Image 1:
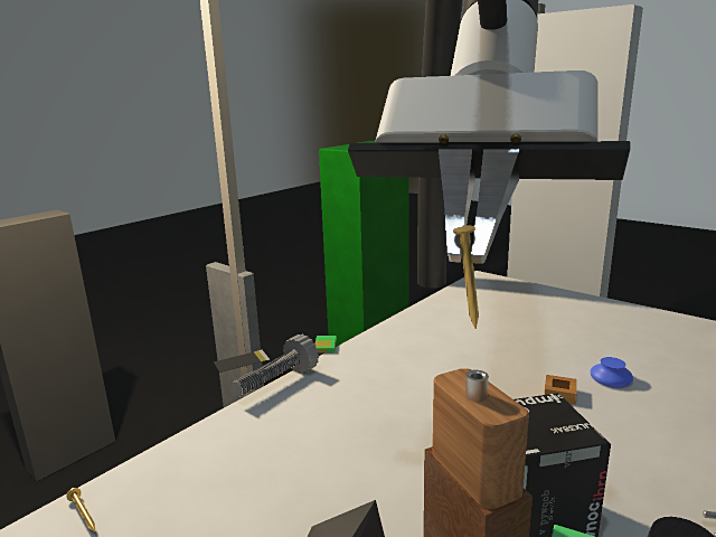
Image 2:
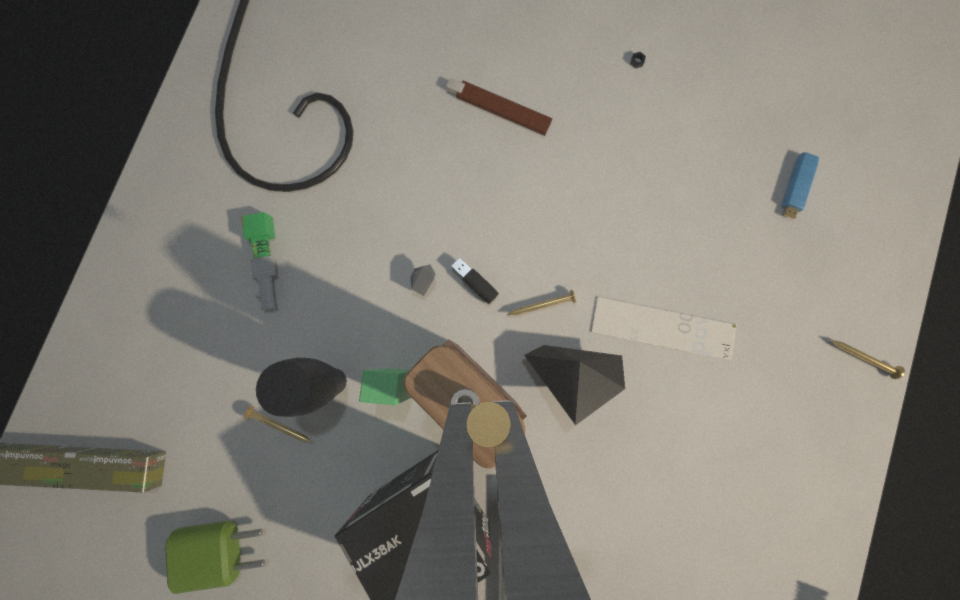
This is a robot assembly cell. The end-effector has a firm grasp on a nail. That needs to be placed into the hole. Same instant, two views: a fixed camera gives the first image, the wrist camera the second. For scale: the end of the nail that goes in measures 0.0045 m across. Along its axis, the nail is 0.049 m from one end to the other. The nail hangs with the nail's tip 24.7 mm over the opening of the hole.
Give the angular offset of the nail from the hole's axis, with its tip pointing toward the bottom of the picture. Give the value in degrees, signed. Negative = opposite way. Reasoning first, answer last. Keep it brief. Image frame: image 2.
Tip at (466, 408)
30 mm back along its center line: (478, 417)
If it were straight, that would be at (462, 420)
The difference has a component of 3.0 px toward the top of the picture
At about 3.87 px/mm, that's 3.0 / 3.87 = 0.8 mm
Its rear end leans asin(0.8 / 30) = 2° that way, so its tip points toward the bottom of the picture
Answer: +2
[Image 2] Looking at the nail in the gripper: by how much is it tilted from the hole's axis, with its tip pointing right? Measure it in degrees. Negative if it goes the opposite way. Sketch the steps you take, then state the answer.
Tip at (466, 408)
30 mm back along its center line: (478, 417)
If it were straight, that would be at (462, 420)
The difference has a component of 15.7 px right
At about 3.78 px/mm, that's 15.7 / 3.78 = 4.2 mm
Its rear end leans asin(4.2 / 30) = 8° that way, so its tip points left
Answer: -8
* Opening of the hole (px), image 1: (477, 375)
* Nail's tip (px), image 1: (475, 328)
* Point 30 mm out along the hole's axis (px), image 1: (479, 318)
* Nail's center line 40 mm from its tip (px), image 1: (466, 247)
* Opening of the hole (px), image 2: (464, 404)
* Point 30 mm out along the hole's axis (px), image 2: (461, 412)
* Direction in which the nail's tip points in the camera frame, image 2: [-0.13, 0.15, 0.98]
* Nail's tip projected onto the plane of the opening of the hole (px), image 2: (469, 402)
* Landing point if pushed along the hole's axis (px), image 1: (473, 375)
